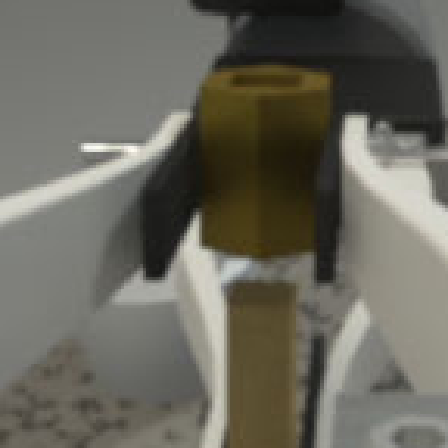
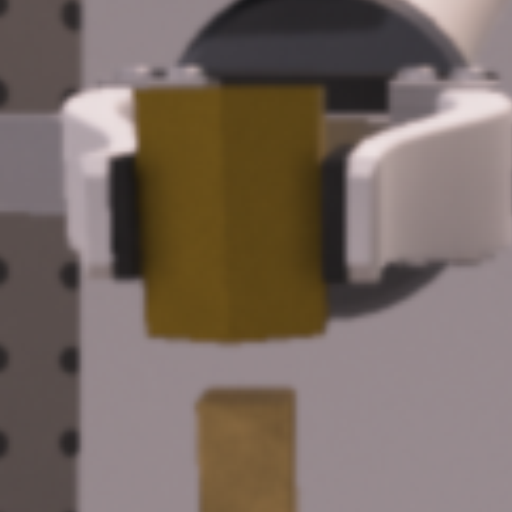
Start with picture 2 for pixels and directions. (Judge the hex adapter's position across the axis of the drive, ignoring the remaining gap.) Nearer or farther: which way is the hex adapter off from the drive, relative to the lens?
Nearer
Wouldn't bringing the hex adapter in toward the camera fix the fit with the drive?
No
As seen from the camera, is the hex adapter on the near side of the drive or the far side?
near
